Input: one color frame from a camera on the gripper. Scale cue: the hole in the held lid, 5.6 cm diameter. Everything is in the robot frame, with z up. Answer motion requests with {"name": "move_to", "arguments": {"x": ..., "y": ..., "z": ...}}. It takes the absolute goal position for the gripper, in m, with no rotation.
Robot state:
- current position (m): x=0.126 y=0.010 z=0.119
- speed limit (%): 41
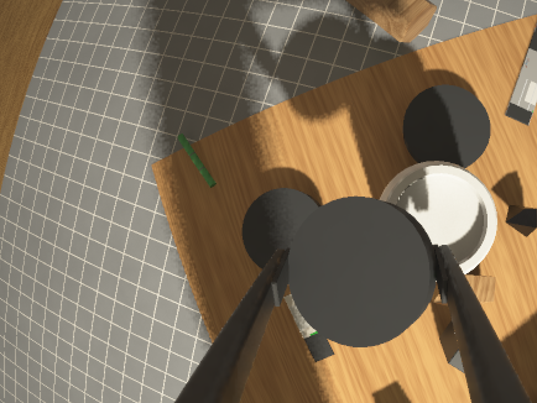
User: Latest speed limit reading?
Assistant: 41%

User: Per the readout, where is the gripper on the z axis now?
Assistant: 0.119

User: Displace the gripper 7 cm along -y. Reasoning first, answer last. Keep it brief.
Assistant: Now at x=0.126 y=0.010 z=0.119
Move by x=0.000 y=-0.070 z=0.000
x: 0.126 + 0.000 = 0.126
y: 0.010 - 0.070 = -0.060
z: 0.119 + 0.000 = 0.119
Answer: {"name": "move_to", "arguments": {"x": 0.126, "y": -0.060, "z": 0.119}}
